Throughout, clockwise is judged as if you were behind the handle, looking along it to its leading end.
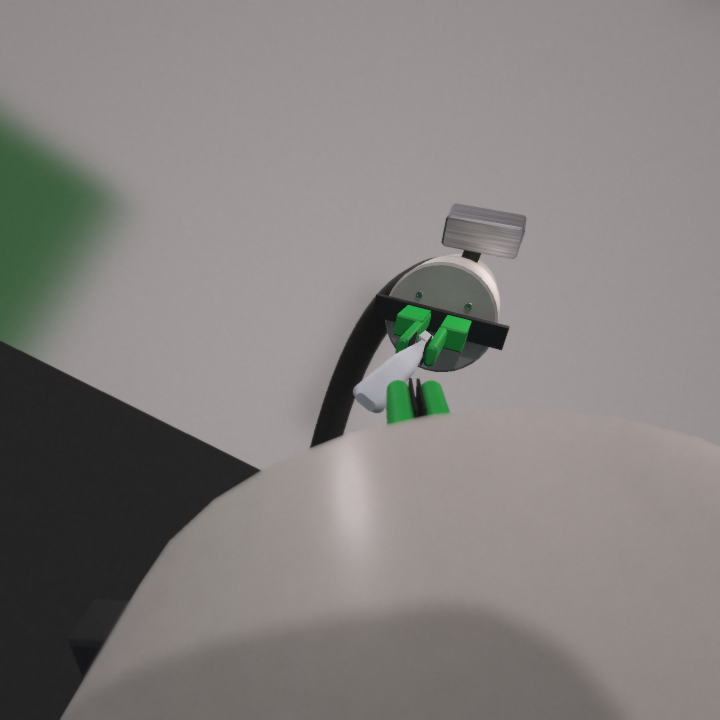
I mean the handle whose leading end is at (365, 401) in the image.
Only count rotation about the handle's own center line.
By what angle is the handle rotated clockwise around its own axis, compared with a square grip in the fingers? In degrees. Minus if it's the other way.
-23
